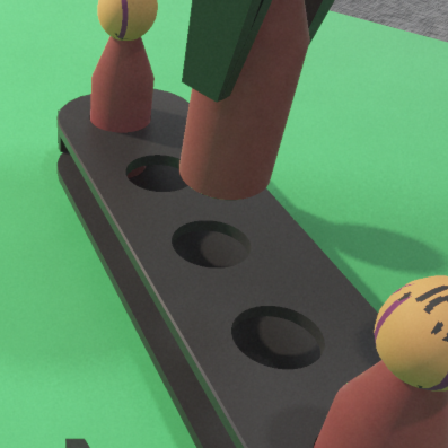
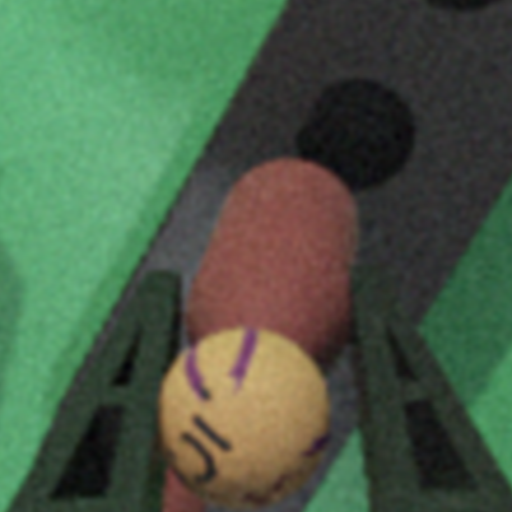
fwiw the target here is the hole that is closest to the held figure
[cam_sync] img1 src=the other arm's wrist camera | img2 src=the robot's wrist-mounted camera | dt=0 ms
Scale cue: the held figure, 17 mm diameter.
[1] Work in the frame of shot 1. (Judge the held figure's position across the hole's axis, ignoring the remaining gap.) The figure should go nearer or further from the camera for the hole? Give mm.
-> Further, 9.8 mm.

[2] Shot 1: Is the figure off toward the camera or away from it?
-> toward

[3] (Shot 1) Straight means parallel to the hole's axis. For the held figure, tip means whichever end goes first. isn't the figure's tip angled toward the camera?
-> no
